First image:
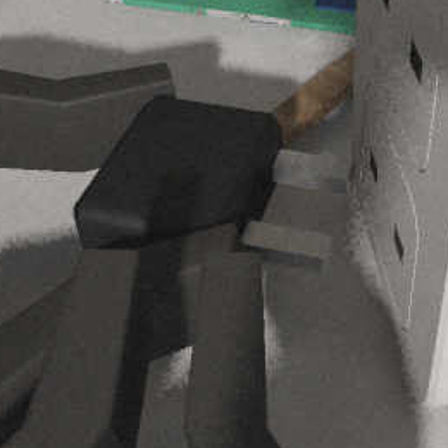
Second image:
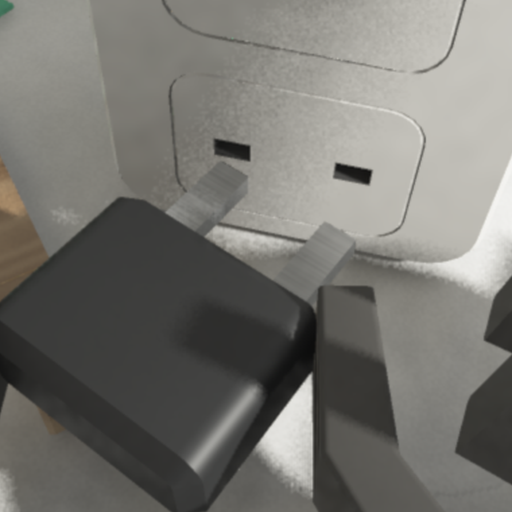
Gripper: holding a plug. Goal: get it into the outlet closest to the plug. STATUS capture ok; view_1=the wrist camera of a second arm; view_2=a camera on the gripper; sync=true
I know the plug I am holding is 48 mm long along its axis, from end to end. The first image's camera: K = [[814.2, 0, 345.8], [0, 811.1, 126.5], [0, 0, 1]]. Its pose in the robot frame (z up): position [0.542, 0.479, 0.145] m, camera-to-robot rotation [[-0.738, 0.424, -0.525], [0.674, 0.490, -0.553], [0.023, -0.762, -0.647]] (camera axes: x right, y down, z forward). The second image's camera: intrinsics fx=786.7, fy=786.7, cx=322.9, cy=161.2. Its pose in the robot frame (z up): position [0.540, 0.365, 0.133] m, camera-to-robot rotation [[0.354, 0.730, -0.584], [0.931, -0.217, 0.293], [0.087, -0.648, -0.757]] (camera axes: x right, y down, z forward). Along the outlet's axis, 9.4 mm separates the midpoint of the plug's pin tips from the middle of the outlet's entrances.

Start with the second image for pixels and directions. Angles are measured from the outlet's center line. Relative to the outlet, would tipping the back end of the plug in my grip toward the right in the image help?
Yes
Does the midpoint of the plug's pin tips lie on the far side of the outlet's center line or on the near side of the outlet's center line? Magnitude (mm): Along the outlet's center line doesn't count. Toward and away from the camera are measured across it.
0 mm
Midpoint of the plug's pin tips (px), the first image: (340, 213)
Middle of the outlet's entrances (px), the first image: (385, 203)
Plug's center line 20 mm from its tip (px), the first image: (245, 197)
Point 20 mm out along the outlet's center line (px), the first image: (287, 215)
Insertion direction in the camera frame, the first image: [0.98, -0.11, 0.16]
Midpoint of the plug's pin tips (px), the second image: (287, 204)
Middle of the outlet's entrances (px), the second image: (292, 162)
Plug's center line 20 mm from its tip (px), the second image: (212, 285)
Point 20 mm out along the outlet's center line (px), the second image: (266, 253)
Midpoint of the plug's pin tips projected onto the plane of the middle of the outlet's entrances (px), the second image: (298, 163)
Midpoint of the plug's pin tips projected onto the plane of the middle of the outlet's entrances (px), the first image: (386, 208)
